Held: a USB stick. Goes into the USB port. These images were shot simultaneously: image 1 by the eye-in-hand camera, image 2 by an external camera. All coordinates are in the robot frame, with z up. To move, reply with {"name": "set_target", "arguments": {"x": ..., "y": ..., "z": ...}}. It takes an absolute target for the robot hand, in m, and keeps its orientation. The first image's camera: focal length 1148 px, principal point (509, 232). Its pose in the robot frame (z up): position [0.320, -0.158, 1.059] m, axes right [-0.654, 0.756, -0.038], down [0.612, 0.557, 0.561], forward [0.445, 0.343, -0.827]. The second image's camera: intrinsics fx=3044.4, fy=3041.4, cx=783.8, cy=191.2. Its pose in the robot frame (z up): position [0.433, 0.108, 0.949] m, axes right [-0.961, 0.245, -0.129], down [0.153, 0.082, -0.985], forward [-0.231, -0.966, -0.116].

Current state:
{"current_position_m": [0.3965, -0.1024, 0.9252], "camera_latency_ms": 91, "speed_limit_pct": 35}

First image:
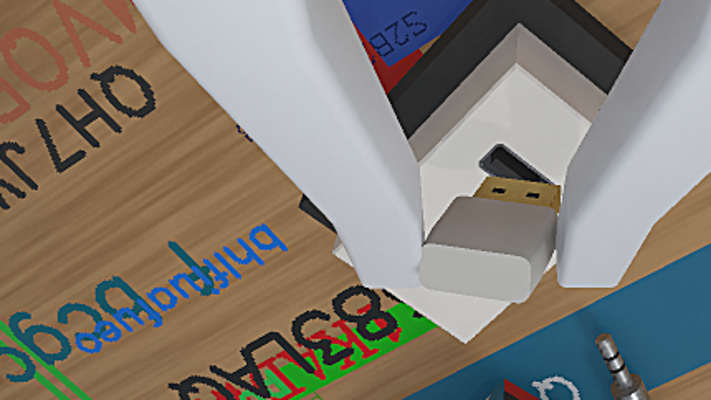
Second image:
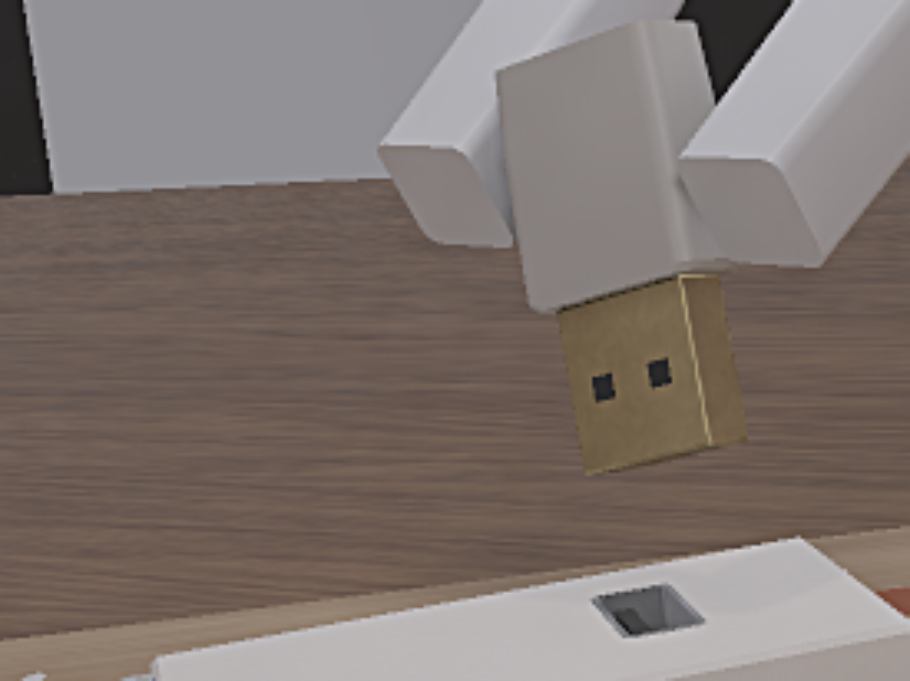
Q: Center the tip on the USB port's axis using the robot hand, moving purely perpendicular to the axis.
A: {"name": "set_target", "arguments": {"x": 0.3995, "y": -0.1011, "z": 0.9252}}
